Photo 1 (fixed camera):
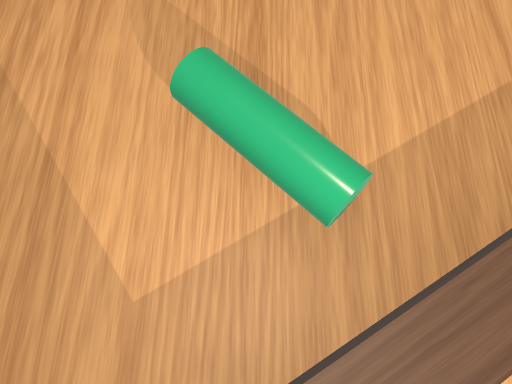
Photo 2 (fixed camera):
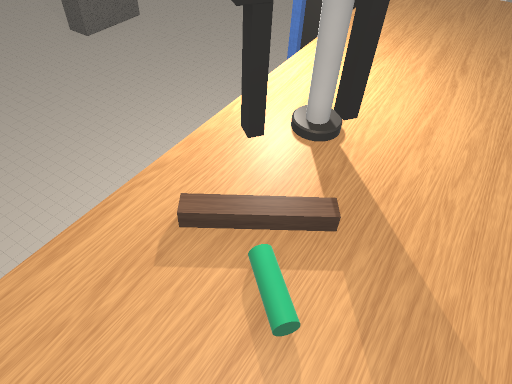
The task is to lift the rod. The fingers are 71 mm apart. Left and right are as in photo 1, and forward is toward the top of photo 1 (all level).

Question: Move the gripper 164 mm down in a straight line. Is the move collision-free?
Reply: Yes
